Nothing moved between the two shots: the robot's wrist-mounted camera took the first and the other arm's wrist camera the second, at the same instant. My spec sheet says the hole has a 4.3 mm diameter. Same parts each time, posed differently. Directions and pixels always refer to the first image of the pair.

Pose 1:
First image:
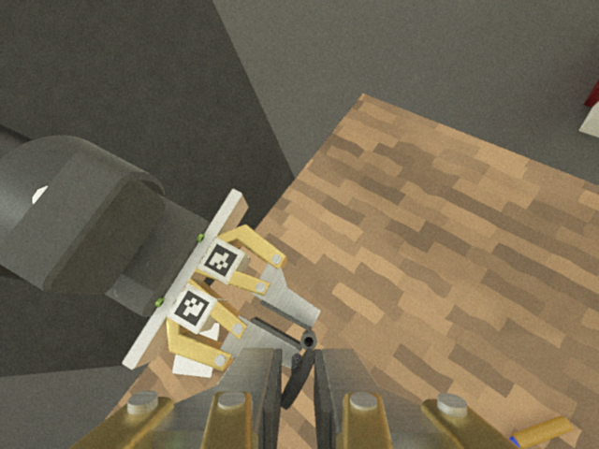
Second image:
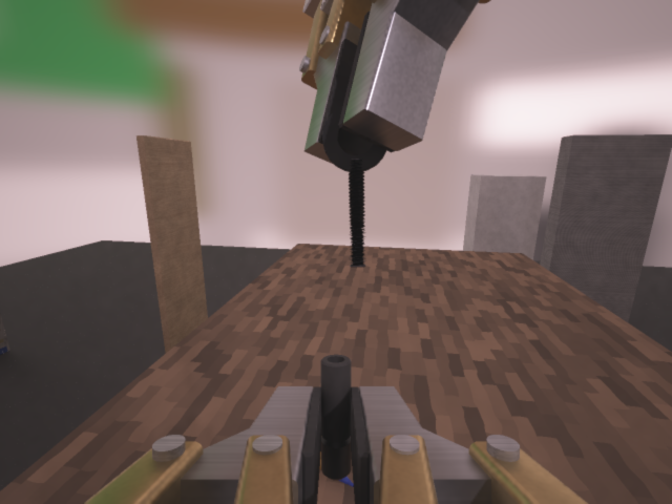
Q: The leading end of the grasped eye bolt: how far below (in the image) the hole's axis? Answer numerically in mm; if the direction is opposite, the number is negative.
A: +3.7

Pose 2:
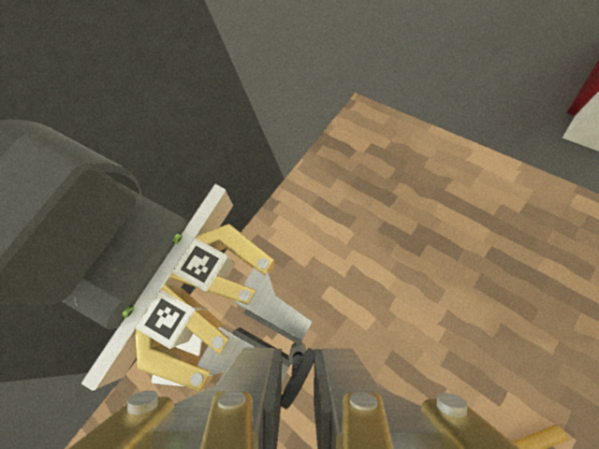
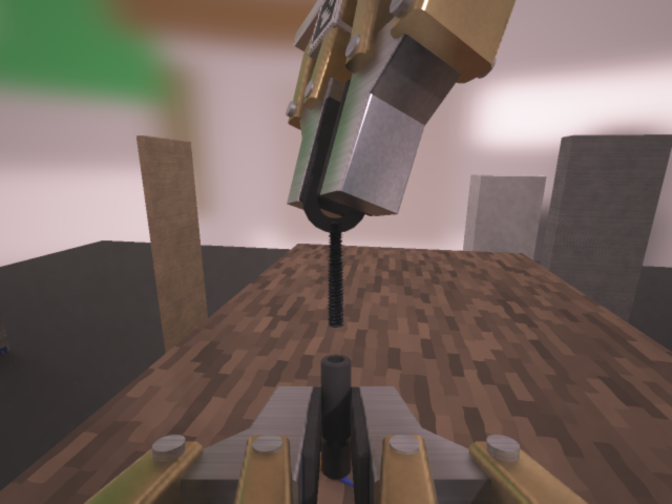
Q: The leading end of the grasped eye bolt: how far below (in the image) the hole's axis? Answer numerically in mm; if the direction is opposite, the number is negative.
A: 0.0

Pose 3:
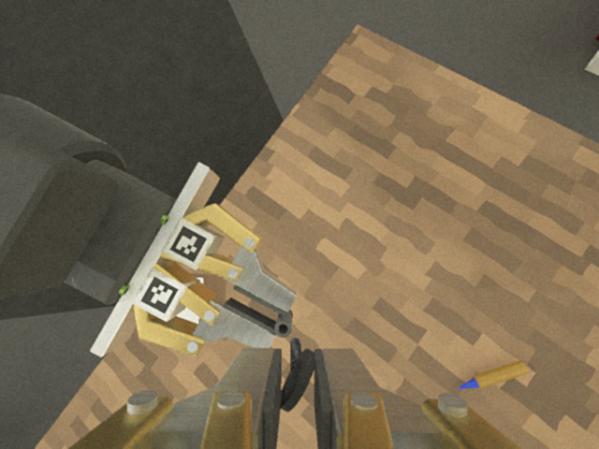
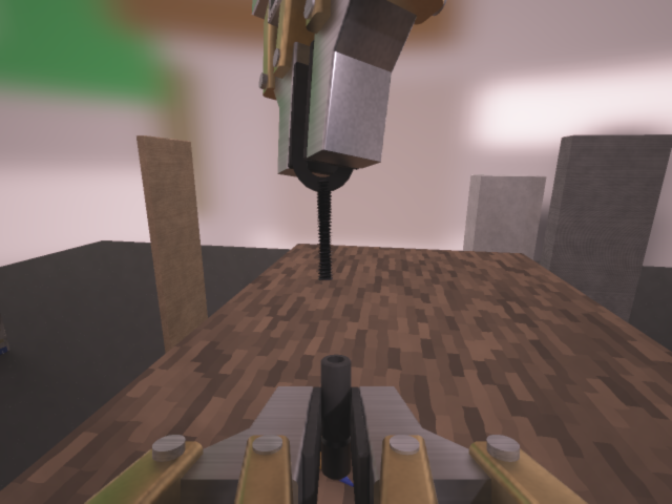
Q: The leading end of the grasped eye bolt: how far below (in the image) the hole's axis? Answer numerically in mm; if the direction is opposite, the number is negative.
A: 0.0
